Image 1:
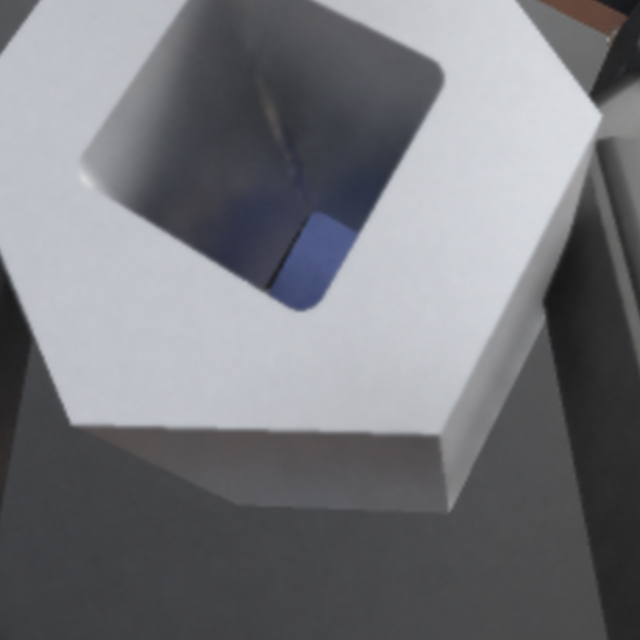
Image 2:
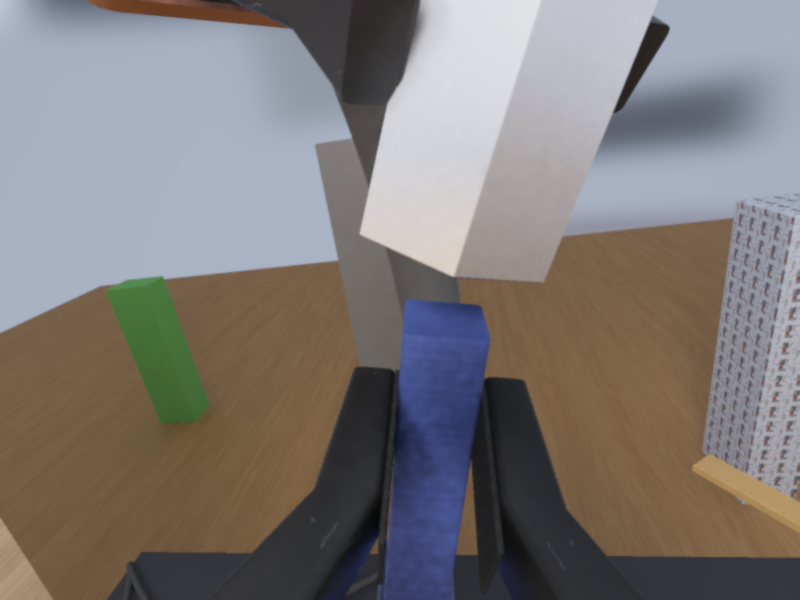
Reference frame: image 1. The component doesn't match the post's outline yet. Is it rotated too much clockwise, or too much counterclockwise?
It's rotated too much clockwise.
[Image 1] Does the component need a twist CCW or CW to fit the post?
It needs a 1.8° twist CCW.
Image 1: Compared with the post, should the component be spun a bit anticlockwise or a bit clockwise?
anticlockwise
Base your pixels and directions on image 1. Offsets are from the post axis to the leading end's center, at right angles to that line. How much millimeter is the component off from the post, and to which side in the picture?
2.2 mm to the left
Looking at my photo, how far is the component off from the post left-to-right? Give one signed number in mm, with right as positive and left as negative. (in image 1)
-2.2 mm
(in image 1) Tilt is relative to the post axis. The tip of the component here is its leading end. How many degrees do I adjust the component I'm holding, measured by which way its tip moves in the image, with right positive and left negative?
-9.1°
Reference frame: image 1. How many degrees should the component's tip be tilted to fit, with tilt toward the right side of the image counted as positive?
-9.1°
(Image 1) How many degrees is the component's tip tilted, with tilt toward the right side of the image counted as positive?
9.1°
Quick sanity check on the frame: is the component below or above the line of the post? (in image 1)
Below
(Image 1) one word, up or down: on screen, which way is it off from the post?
down
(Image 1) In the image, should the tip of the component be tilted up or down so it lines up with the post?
up
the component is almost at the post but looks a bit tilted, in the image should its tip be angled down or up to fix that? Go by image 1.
its tip should be angled up.
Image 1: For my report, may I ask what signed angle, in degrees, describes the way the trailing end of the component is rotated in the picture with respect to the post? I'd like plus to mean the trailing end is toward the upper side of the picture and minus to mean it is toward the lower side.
+5.0°
